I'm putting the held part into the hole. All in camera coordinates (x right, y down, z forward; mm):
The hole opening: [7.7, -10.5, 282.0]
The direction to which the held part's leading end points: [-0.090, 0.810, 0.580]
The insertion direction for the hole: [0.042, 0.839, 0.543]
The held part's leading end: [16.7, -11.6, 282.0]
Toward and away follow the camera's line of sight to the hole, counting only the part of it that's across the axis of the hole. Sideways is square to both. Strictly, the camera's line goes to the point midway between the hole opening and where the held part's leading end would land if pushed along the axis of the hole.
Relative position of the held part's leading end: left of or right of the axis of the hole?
Right
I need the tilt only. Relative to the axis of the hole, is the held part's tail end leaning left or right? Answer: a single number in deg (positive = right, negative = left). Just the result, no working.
8
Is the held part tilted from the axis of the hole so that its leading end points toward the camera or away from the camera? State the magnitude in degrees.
Away, 3 degrees
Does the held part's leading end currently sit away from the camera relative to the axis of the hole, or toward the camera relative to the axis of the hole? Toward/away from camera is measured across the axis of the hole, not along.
Away
